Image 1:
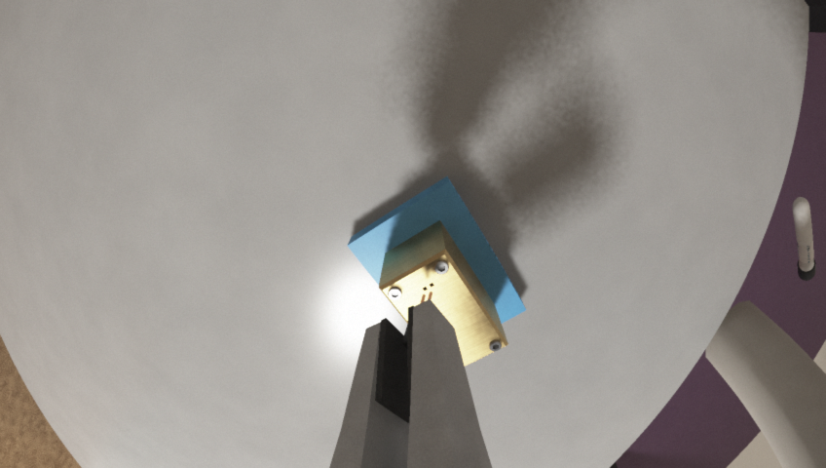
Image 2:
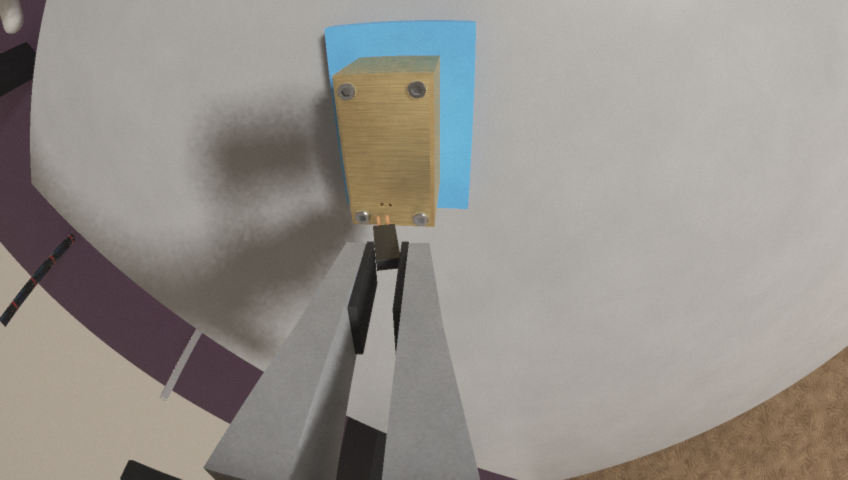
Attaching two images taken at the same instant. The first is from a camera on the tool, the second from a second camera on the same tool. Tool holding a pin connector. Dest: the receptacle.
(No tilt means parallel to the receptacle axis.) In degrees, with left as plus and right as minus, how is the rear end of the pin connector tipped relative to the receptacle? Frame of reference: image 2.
-13°
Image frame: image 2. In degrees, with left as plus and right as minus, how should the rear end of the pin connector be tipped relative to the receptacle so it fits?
+13°
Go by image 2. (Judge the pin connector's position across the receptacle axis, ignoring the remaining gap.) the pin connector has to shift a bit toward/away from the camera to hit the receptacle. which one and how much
toward, 1 mm
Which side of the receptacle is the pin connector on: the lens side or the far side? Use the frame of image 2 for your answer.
the far side
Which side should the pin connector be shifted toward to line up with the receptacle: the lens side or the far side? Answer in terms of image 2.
the lens side
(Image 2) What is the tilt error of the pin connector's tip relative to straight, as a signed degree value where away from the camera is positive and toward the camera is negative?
+7°
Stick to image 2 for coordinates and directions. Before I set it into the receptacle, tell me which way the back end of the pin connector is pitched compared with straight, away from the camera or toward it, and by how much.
Toward the camera by 7°
